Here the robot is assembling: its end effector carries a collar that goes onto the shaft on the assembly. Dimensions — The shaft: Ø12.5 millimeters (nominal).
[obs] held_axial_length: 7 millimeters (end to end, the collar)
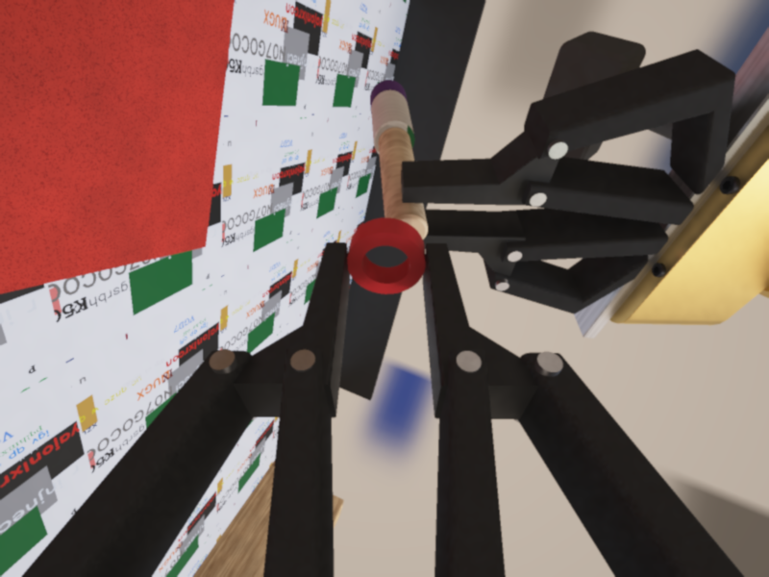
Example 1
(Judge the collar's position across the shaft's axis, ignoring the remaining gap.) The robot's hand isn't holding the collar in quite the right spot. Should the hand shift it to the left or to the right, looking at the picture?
It should shift it to the right.
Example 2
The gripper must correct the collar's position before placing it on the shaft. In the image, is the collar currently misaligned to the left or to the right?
To the left
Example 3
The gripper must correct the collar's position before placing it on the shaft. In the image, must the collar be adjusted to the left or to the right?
To the right
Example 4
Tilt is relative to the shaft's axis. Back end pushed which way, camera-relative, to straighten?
Away from the camera.
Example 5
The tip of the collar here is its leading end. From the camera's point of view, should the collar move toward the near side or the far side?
Toward the far side.
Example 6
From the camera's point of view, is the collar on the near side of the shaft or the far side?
The near side.
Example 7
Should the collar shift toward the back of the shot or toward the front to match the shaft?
Toward the back
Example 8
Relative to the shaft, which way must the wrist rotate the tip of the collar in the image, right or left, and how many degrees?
Left, 5 degrees
